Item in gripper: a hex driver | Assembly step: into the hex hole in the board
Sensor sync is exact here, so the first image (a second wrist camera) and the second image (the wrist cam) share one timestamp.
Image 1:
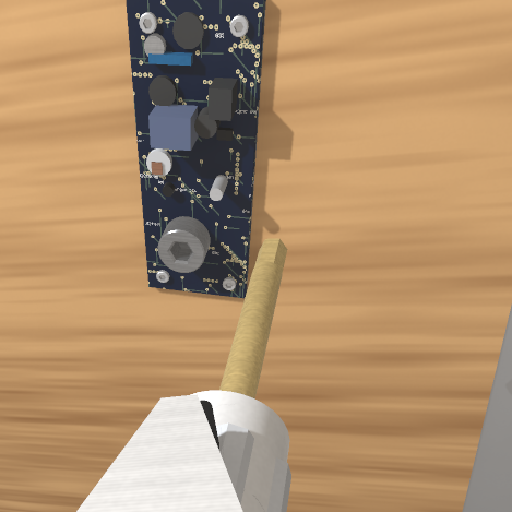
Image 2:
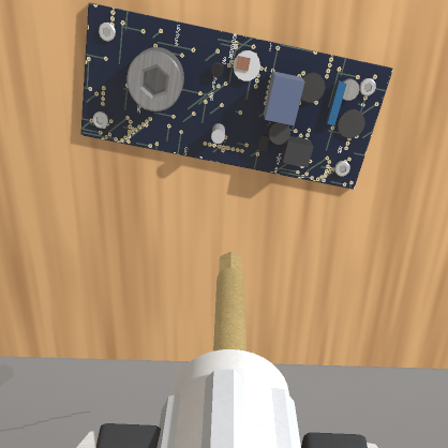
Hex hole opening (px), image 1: (180, 252)
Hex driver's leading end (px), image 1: (273, 248)
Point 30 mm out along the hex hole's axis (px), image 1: (154, 313)
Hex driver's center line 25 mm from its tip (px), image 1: (256, 318)
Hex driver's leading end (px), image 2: (230, 262)
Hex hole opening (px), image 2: (154, 81)
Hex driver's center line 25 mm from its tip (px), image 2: (230, 312)
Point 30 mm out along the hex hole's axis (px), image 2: (139, 102)
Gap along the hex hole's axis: 36.4 mm
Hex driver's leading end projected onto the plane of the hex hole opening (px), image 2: (230, 212)
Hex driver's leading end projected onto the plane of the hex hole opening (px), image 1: (292, 173)

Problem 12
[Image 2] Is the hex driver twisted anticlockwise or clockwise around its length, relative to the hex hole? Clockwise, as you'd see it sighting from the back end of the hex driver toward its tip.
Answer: Anticlockwise

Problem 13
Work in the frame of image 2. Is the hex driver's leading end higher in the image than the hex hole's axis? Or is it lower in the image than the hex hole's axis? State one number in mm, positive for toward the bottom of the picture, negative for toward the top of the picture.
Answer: 34.6

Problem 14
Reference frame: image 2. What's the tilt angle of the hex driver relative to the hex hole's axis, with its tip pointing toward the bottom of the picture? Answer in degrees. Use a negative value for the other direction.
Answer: 0
